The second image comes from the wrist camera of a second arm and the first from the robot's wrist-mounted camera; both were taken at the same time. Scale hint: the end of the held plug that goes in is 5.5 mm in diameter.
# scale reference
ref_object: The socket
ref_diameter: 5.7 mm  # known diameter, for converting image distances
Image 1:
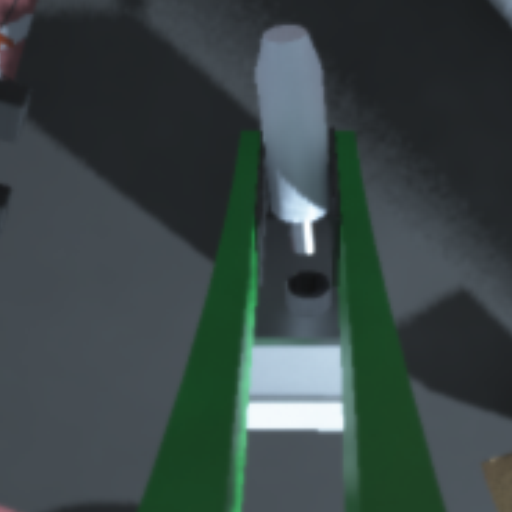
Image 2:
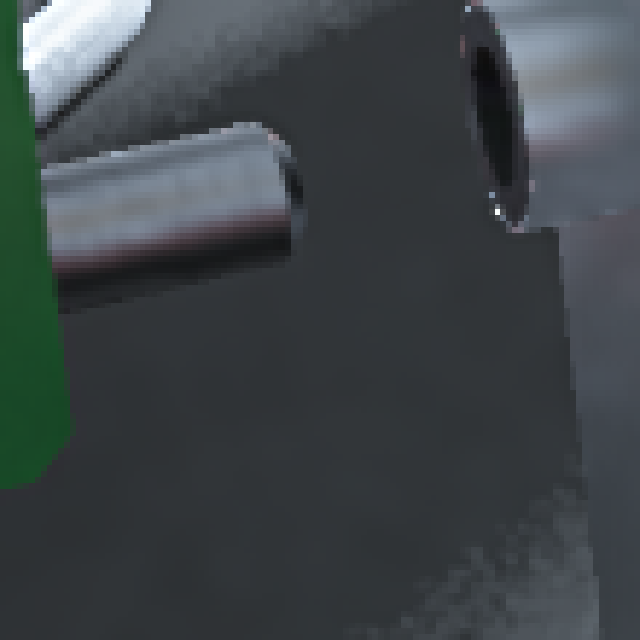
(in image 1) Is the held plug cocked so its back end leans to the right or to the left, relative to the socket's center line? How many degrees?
left, 4°

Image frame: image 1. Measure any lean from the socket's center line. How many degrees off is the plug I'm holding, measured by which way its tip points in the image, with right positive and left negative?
4°

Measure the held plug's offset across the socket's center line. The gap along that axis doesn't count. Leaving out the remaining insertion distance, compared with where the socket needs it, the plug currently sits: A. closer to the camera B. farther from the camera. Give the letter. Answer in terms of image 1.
B

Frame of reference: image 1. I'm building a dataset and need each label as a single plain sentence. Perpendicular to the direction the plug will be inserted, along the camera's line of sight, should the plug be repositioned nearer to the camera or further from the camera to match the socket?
It should be repositioned nearer to the camera.
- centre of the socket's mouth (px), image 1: (308, 284)
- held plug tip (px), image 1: (304, 248)
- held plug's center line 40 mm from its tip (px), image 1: (288, 70)
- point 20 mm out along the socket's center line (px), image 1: (310, 205)
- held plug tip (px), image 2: (288, 188)
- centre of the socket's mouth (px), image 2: (495, 116)
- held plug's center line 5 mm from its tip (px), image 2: (162, 216)
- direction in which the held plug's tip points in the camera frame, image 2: [0.91, -0.18, 0.37]
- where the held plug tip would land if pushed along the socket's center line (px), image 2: (504, 146)
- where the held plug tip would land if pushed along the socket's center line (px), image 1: (304, 281)
